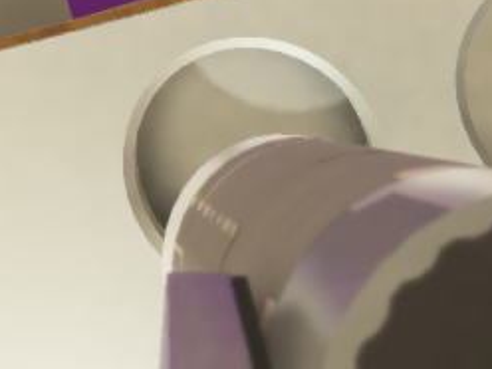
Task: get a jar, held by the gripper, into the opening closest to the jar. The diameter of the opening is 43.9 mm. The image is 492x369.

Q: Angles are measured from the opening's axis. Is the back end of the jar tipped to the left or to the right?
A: right
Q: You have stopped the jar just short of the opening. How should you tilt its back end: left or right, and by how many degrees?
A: Left, 10.9°
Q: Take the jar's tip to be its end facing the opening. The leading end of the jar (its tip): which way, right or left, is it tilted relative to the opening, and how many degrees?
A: Left, 10.9°
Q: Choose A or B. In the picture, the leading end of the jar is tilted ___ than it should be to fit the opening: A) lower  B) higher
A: A
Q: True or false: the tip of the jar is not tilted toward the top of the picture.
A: True
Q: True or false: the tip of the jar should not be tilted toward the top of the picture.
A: False
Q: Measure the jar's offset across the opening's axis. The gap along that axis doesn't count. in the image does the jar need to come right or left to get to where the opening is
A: left
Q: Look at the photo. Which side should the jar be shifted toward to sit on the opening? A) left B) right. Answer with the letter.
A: A
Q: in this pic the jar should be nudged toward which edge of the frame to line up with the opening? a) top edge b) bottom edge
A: a
